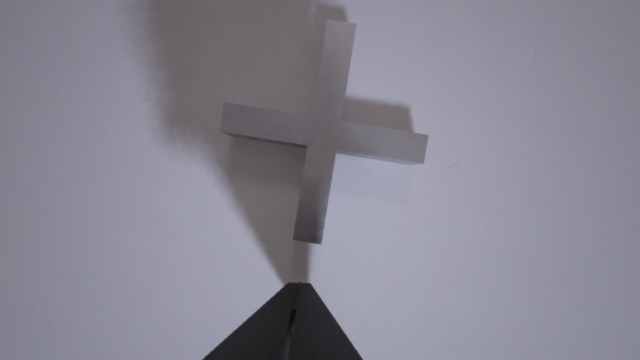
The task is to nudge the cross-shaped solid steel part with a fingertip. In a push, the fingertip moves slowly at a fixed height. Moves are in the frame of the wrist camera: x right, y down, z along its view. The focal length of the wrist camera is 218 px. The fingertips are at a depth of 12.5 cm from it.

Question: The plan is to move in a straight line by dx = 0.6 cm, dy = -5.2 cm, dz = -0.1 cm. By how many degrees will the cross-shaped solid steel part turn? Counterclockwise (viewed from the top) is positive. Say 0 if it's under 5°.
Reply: 0

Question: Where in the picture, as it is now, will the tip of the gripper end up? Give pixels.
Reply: [310, 203]
